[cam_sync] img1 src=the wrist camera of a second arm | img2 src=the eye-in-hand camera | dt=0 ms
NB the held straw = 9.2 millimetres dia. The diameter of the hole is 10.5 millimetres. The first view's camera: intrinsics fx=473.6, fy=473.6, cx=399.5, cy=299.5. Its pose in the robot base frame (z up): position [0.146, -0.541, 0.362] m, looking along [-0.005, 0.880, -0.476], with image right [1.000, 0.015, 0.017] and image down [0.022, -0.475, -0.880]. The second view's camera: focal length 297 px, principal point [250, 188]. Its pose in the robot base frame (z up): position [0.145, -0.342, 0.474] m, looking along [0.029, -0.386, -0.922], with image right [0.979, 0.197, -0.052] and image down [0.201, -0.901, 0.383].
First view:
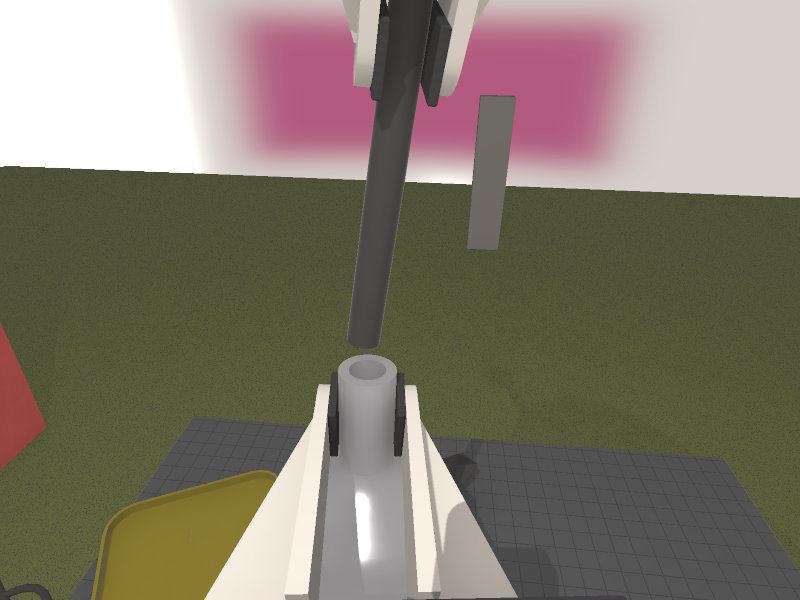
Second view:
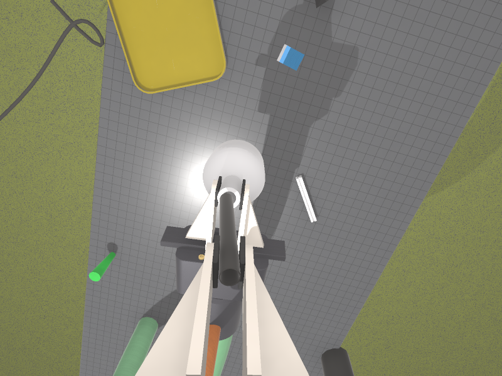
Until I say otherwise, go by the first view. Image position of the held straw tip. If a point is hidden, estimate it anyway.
[363, 340]
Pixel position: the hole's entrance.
[367, 369]
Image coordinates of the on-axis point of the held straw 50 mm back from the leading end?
[389, 154]
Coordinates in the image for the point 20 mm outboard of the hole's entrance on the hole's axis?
[368, 304]
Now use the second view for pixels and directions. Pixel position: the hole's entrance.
[228, 198]
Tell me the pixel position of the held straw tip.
[226, 199]
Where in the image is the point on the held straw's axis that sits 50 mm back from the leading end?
[227, 234]
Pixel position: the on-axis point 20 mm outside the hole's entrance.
[226, 209]
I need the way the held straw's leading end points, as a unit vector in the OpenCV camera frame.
[-0.10, -0.34, 0.94]
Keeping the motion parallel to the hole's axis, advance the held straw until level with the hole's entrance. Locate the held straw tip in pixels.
[227, 195]
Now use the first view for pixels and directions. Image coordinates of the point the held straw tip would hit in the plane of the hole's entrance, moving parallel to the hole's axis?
[363, 365]
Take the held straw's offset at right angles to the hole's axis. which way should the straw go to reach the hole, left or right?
right
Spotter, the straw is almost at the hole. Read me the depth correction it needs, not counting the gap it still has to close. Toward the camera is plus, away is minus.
+2.1 mm
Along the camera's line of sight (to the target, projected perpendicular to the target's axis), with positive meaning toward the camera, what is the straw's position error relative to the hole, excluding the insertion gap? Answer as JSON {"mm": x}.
{"mm": -2.1}
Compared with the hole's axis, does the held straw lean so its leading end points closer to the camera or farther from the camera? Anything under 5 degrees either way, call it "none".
none
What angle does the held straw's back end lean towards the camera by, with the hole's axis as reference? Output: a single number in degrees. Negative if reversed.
0.7
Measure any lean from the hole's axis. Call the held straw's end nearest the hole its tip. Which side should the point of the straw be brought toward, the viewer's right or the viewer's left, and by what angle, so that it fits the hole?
The viewer's right, 6.5°
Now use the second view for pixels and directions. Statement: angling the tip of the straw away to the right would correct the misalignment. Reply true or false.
true
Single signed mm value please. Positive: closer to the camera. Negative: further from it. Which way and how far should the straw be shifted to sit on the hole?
-1.9
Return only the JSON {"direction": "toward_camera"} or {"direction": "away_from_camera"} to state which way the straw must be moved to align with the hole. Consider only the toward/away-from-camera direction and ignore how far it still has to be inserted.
{"direction": "away_from_camera"}
